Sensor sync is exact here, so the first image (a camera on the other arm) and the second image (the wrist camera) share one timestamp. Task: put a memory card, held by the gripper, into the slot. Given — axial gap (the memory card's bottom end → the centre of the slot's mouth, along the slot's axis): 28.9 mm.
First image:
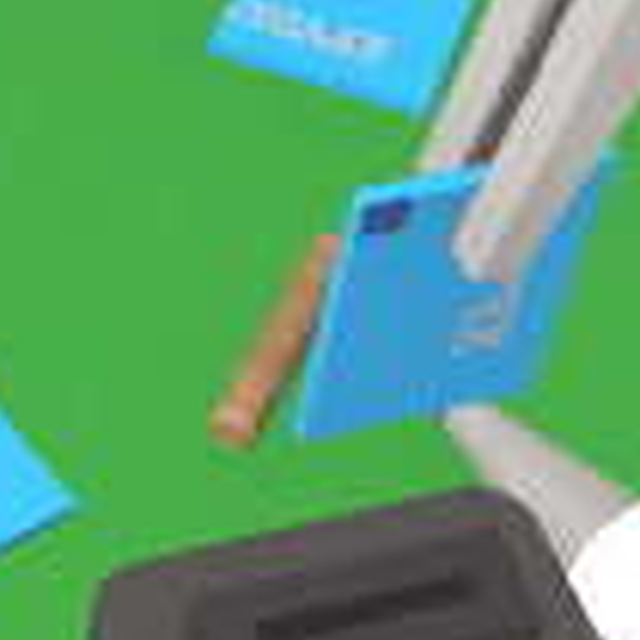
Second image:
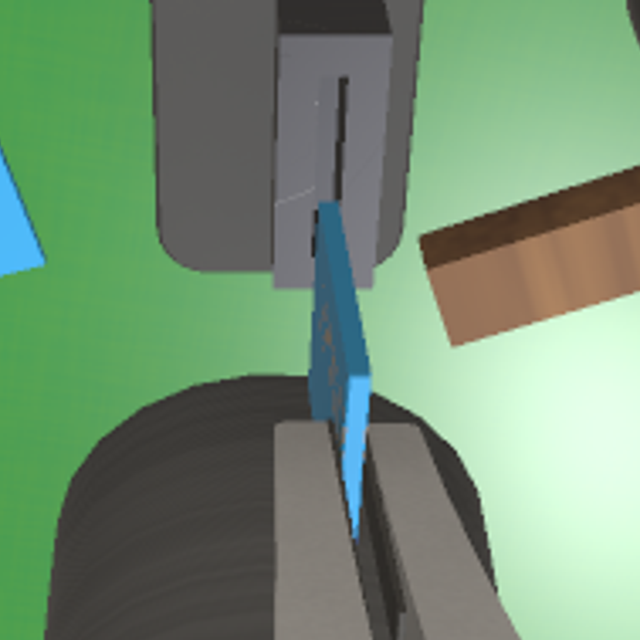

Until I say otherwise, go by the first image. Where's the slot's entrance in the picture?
(369, 609)

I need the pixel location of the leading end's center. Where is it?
(411, 409)

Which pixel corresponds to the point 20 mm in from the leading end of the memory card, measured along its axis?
(456, 266)

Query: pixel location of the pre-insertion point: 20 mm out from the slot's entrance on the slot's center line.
(407, 486)

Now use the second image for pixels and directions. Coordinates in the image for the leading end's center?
(322, 296)

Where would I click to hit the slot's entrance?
(329, 170)

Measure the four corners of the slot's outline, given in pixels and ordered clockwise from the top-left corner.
(319, 75), (348, 75), (337, 257), (311, 257)

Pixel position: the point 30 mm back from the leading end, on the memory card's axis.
(349, 465)

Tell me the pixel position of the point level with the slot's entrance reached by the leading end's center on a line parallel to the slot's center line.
(310, 174)

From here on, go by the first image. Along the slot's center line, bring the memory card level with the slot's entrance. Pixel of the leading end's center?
(356, 593)

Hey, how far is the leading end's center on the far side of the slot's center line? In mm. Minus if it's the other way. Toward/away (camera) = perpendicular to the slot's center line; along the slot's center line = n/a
1.6

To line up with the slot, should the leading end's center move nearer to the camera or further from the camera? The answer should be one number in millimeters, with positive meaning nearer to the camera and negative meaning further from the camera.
1.6

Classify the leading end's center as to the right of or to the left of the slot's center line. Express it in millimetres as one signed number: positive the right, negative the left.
-1.8

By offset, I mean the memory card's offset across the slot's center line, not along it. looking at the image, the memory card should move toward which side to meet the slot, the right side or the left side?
the right side

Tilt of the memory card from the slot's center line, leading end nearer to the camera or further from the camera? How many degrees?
further, 2°
